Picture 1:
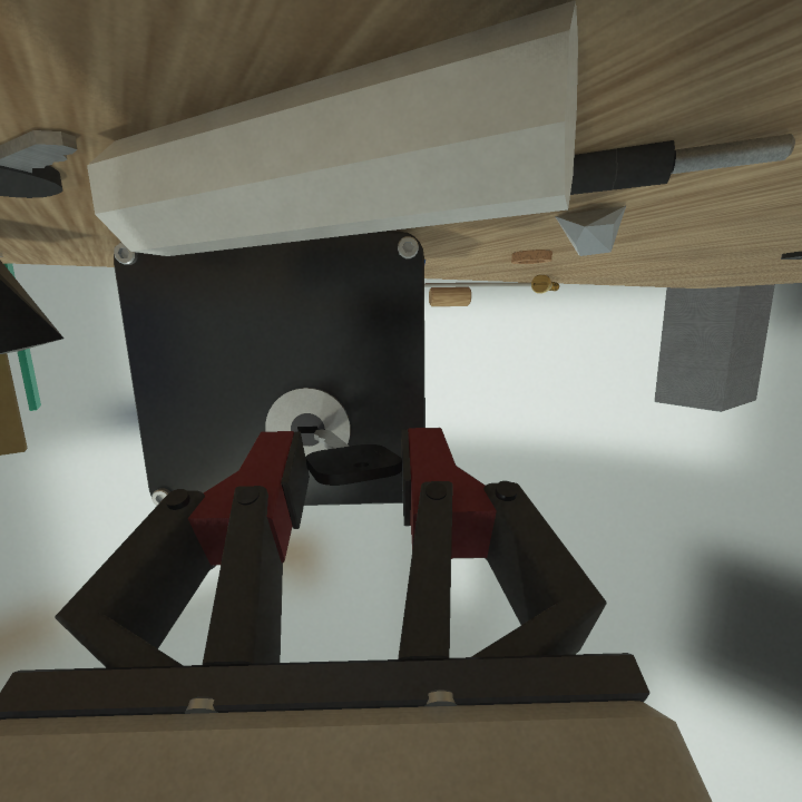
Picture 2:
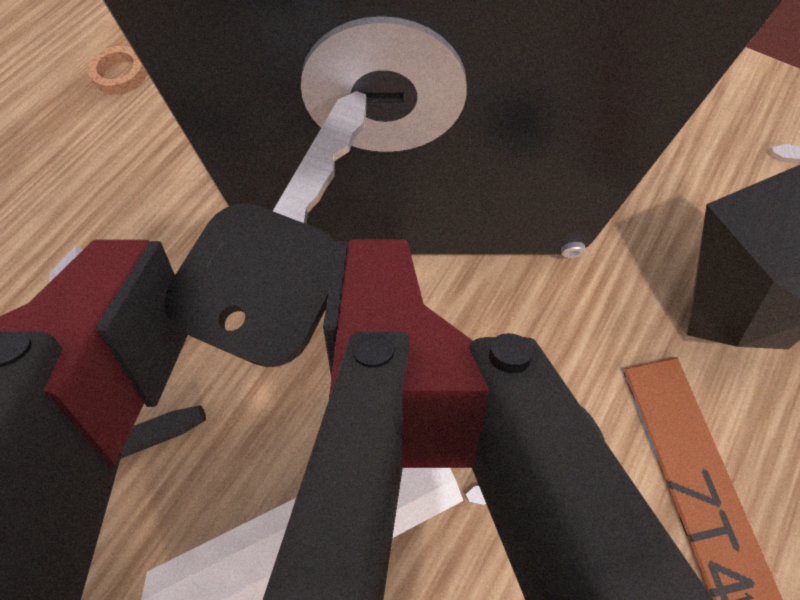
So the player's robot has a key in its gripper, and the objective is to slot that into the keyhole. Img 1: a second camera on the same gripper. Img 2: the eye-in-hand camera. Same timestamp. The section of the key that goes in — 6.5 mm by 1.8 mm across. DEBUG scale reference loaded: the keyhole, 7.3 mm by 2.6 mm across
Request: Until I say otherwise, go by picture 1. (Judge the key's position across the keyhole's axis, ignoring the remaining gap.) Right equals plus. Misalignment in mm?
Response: 4.2 mm
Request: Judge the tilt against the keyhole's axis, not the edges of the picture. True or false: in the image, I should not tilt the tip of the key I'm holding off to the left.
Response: True
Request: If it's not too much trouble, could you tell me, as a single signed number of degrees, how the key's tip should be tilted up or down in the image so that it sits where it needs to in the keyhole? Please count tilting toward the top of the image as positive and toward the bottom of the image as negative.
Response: +2°
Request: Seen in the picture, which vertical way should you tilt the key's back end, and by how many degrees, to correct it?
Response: Down, 2°
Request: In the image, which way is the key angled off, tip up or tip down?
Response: Tip down
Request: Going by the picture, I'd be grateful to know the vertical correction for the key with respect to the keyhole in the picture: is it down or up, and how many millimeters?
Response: Up, 0.7 mm
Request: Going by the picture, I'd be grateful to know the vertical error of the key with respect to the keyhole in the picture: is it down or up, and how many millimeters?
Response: Down, 0.7 mm
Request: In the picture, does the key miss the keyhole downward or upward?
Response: It misses downward in the picture.
